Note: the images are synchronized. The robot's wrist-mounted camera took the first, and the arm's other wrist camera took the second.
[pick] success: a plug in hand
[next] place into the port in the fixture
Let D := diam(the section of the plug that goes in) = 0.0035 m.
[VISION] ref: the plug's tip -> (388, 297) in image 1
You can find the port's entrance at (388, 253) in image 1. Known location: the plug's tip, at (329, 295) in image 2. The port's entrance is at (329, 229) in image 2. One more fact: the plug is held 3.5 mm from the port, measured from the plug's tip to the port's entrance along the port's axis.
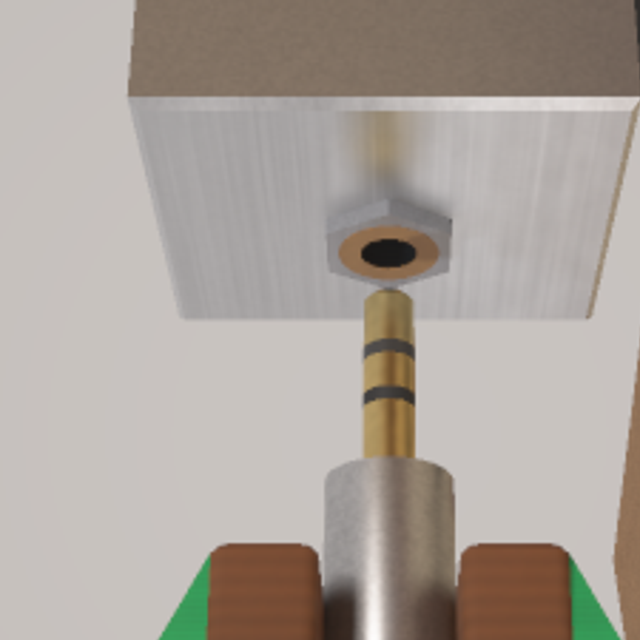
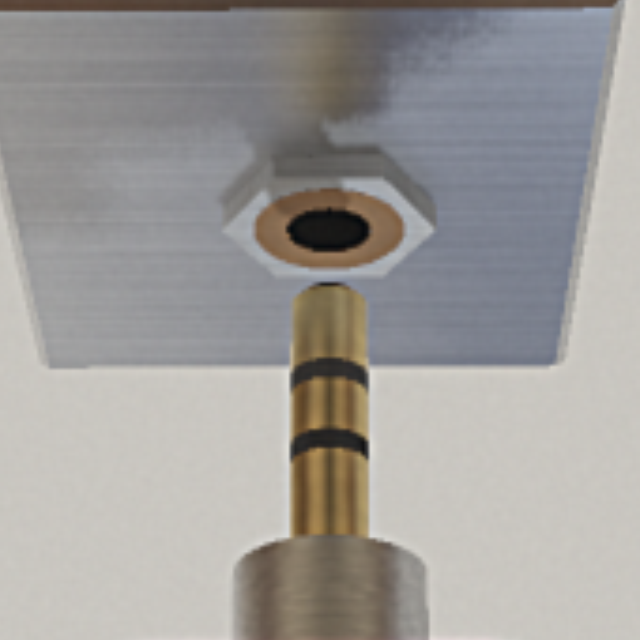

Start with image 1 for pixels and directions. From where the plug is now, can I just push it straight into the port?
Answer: Yes. It's lined up and straight, so slide it straight in.
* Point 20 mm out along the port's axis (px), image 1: (388, 517)
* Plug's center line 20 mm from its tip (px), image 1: (389, 569)
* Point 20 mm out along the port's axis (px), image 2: (329, 628)
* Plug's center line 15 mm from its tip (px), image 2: (329, 596)
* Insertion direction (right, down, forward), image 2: [0.00, -0.90, 0.43]
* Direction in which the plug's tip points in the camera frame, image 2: [0.00, -0.90, 0.43]
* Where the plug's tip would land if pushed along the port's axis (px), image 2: (329, 229)
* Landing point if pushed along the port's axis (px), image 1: (388, 253)
